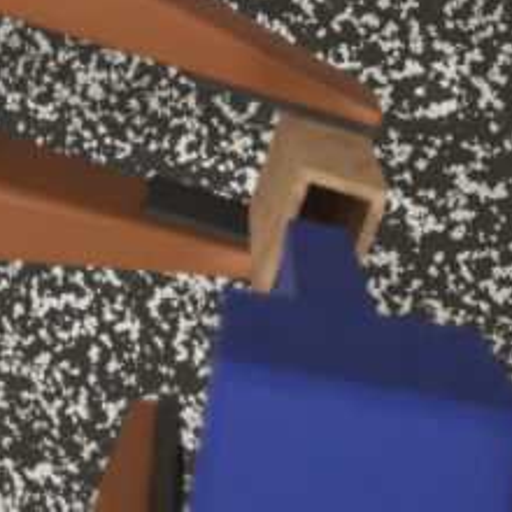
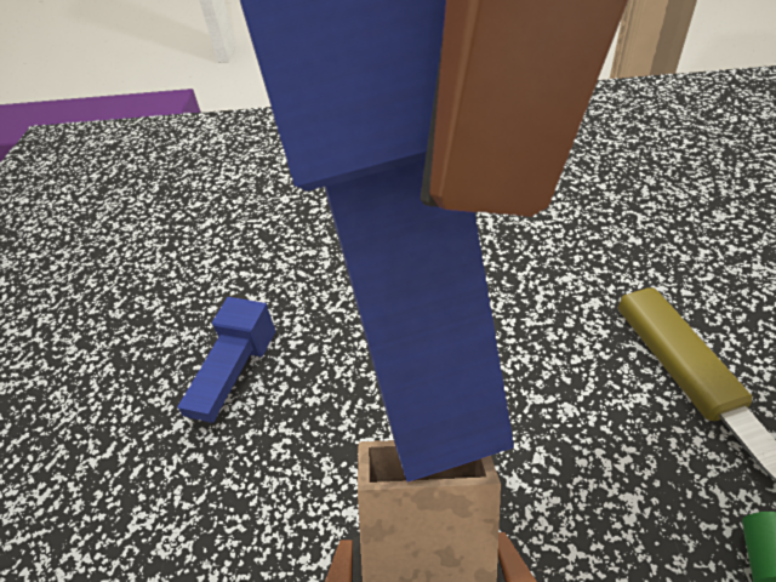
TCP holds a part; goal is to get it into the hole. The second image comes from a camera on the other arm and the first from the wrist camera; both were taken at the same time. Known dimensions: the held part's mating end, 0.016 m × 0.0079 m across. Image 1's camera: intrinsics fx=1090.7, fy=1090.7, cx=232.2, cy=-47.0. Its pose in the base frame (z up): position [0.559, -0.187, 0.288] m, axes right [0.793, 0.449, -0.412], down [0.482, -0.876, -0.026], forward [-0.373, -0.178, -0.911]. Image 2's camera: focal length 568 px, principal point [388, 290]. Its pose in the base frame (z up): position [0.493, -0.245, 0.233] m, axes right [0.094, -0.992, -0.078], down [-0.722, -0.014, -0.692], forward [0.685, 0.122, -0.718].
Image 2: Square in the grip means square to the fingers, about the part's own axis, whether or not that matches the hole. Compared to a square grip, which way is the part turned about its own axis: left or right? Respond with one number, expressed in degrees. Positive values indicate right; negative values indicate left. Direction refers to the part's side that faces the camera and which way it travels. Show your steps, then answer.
Across its tip, its midline runs from [401, 464] to [503, 431]
Square in the fingers, that would run from [404, 470] to [499, 425]
So it's rolled about 11° left
Answer: -11
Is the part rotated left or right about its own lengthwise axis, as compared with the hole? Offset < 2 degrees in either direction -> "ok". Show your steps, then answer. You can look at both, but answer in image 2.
Across its tip, its midline runs from [401, 464] to [503, 431]
Matched to the hole, that would run from [399, 458] to [506, 436]
So it's rolled about 9° right
Answer: right
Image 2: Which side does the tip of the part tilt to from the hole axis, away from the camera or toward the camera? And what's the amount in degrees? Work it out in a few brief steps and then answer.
If it were straight, the part would be seen about 56° from end-on
It's seen about 50° from end-on
Its back end leans 56 - 50 = 6° toward the camera, so its tip points away from the camera
Answer: away, 6 degrees
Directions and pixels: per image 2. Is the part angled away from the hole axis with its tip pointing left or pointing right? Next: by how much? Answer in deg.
right, 11 degrees
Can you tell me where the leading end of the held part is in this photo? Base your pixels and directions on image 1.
[307, 285]
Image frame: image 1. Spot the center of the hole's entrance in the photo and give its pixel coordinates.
[320, 249]
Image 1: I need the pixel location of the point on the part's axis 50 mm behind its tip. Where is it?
[335, 460]
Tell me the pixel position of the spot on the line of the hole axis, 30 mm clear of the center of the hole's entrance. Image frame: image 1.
[343, 384]
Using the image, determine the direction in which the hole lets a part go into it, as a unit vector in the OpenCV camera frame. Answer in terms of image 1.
[0.00, -0.20, 0.98]
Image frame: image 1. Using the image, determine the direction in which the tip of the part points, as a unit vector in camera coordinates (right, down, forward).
[0.02, 0.02, 1.00]
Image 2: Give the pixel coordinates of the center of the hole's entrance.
[425, 461]
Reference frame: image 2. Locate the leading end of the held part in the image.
[452, 447]
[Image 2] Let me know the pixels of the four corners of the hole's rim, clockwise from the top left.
[368, 447], [475, 442], [486, 477], [369, 482]
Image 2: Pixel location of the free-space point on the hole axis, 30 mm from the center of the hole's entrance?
[423, 269]
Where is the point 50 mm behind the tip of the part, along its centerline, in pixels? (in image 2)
[375, 100]
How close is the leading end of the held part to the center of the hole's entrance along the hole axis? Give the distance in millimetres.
2.5 mm
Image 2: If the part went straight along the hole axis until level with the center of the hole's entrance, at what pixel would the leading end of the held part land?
[452, 462]
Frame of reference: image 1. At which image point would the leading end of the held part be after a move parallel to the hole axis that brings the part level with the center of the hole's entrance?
[306, 275]
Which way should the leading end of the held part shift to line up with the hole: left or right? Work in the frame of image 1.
right
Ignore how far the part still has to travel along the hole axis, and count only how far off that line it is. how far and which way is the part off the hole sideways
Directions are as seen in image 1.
2.3 mm left
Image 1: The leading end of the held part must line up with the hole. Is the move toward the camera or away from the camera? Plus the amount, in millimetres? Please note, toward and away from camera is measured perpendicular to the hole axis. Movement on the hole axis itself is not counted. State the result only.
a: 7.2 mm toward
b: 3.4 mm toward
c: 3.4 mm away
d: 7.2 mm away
b
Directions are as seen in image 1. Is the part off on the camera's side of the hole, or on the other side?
the other side
